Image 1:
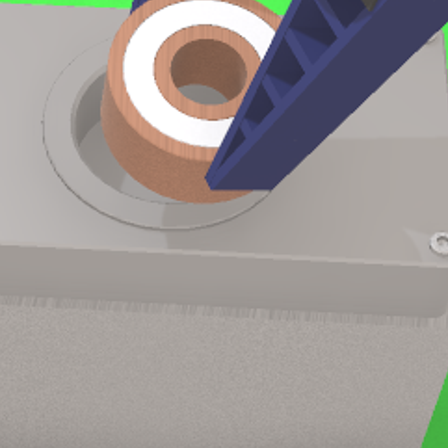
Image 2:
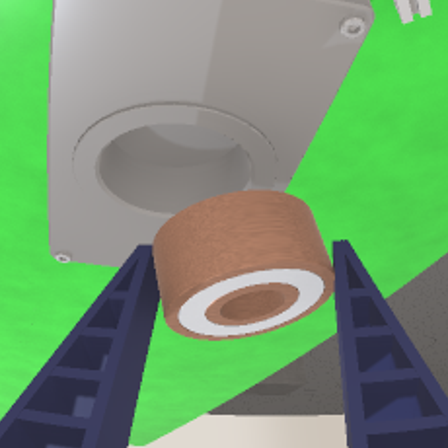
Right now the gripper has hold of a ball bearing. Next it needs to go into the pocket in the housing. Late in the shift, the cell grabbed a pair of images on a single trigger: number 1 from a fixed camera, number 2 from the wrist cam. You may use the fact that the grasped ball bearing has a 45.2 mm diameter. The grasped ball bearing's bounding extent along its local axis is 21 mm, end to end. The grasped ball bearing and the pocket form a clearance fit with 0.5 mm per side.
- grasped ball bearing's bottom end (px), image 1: (197, 116)
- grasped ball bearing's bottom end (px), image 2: (234, 239)

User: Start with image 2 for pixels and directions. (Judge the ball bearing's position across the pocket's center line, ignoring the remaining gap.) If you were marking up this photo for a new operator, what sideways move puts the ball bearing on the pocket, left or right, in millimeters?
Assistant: Left, 16 mm

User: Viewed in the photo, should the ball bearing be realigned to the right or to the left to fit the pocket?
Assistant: Left
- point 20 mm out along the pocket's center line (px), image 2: (175, 233)
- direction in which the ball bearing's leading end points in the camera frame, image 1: [-0.03, 0.48, 0.87]

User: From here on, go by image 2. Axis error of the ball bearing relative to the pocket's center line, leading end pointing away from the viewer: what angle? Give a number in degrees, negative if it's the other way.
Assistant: 1
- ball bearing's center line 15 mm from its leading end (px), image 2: (247, 286)
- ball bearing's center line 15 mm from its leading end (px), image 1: (205, 84)
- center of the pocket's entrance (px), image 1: (167, 123)
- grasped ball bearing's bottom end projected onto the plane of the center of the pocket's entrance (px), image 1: (190, 175)

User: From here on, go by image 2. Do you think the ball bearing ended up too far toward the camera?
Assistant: Yes

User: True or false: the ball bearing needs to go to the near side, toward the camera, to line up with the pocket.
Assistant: False
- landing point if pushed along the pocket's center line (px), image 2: (229, 170)
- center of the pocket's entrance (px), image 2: (175, 176)

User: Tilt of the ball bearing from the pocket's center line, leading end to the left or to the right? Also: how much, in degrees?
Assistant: 9 degrees left

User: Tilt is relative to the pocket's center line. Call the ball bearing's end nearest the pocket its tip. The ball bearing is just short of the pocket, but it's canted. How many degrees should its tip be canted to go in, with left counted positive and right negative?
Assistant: -9°
